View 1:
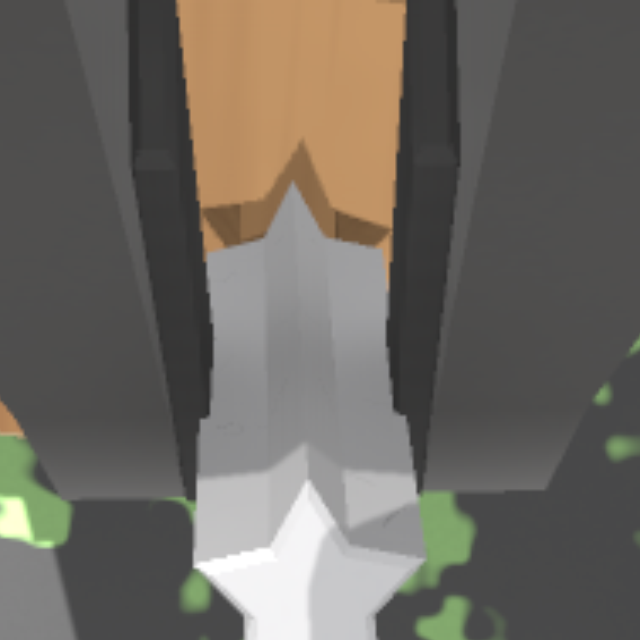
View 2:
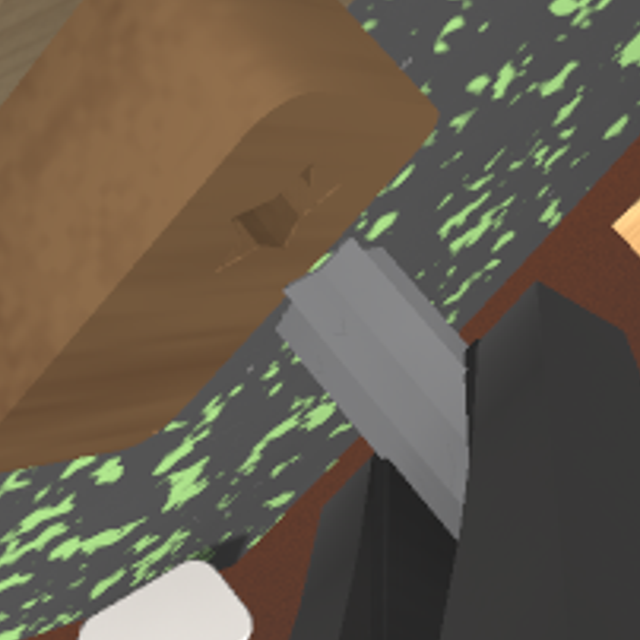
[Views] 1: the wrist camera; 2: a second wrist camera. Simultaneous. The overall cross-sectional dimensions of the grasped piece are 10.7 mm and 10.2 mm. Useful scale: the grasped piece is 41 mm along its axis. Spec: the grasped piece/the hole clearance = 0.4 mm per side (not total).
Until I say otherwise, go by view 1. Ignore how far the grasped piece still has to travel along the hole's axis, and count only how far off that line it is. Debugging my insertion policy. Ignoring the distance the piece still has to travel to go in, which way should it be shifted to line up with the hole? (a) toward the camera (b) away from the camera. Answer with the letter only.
b

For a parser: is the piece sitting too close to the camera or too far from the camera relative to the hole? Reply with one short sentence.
It is too close to the camera.

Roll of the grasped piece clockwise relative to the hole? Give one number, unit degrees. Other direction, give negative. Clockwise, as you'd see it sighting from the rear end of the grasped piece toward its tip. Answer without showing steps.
-7

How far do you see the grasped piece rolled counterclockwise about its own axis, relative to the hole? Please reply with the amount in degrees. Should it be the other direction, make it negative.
7
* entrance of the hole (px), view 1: (292, 254)
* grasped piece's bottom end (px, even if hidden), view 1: (295, 279)
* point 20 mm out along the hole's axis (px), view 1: (298, 379)
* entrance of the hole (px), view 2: (278, 217)
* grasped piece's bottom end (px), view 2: (322, 277)
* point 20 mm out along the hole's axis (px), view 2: (437, 406)
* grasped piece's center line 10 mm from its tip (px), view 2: (403, 373)
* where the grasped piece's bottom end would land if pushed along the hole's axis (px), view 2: (273, 218)
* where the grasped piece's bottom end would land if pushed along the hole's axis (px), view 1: (293, 242)
